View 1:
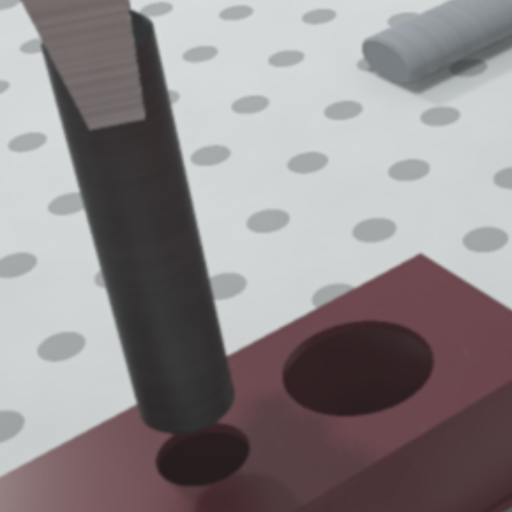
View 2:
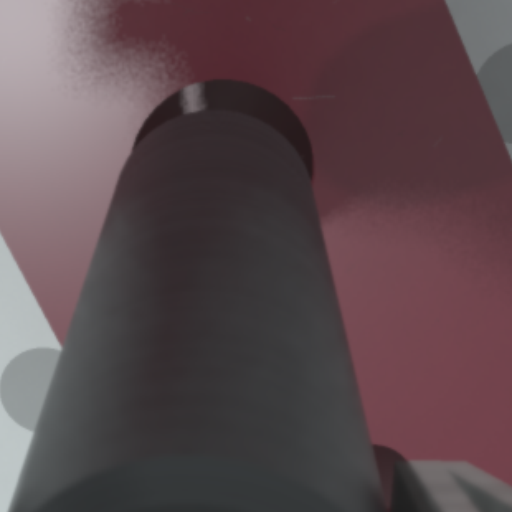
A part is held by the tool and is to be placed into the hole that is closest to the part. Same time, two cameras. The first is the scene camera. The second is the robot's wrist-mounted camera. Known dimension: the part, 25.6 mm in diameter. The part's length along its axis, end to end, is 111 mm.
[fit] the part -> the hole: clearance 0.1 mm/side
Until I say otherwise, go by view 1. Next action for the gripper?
Shift the part 0.8 mm right and 1.0 mm to the near side. Then slide it straight in.
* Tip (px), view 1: [188, 407]
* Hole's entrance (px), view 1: [202, 454]
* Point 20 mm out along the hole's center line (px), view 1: [189, 397]
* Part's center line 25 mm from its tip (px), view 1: [170, 332]
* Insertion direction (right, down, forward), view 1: [0.10, 0.82, 0.56]
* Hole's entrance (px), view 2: [221, 172]
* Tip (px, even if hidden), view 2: [213, 205]
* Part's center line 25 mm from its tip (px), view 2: [210, 258]
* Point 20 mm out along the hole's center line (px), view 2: [220, 207]
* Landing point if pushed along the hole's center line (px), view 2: [214, 178]
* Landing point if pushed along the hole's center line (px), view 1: [199, 452]

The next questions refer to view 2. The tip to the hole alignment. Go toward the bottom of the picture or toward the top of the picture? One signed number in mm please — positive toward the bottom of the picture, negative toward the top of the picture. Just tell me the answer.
-0.9

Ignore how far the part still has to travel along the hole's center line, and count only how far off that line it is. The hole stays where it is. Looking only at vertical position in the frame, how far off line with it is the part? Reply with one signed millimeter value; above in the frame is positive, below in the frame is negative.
-0.9 mm
